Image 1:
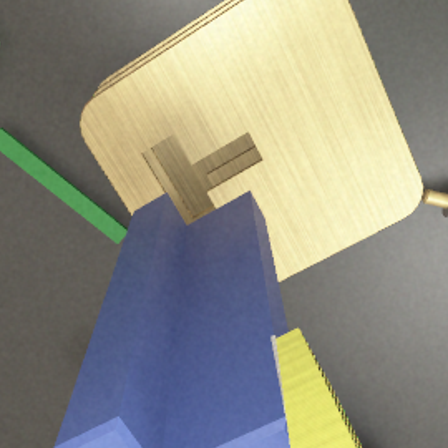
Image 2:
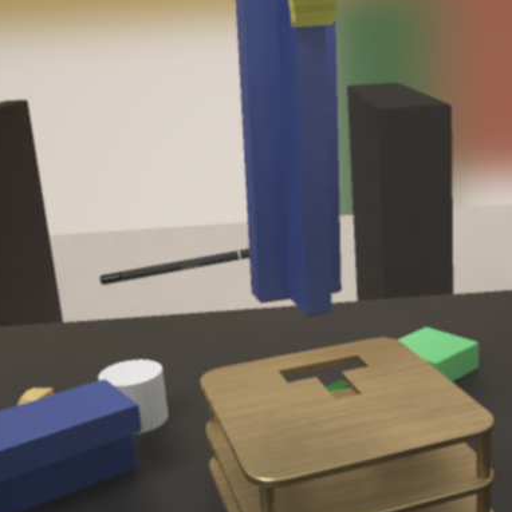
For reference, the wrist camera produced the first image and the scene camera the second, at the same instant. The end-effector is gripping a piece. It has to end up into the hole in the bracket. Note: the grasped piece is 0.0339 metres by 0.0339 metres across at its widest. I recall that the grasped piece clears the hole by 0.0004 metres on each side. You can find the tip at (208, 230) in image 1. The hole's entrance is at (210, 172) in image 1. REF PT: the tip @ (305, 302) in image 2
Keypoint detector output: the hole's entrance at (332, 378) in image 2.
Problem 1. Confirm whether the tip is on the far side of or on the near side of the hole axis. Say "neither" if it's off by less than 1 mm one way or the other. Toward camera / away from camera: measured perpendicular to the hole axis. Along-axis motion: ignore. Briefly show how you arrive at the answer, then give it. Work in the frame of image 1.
Image 1: tip at (208, 230), hole at (210, 172)
Image 2: tip at (305, 302), hole at (332, 378)
Let g be the gap along the axis, d the offset away from image 1's camera, and s the offset to the right in image 1
s ≈ -1.2 mm
In image 1 it looks 17.3 mm out along the axis: 0.26 g + 0.96 d + 0.01 s = 17.3
In image 2 it looks 29.8 mm out along the axis: 0.91 g + 0.06 d - 0.42 s = 29.8
Solving: g = 31.6 mm, d = 9.5 mm
Answer: far side
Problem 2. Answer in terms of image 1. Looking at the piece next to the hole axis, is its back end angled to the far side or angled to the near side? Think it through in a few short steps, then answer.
If it were straight, the piece would be seen about 20° from end-on
It's seen about 18° from end-on
Its back end leans 20 - 18 = 2° to the near side, so its tip points to the far side
Answer: near side
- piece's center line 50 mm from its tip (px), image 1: (207, 293)
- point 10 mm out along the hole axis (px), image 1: (211, 180)
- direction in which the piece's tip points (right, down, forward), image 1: [0.05, -0.50, 0.86]
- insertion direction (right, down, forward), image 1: [0.04, -0.53, 0.85]
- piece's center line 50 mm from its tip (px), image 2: (300, 174)
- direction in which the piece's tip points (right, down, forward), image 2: [0.02, 0.96, 0.27]
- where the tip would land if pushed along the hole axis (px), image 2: (310, 377)
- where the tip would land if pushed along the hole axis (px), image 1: (208, 199)
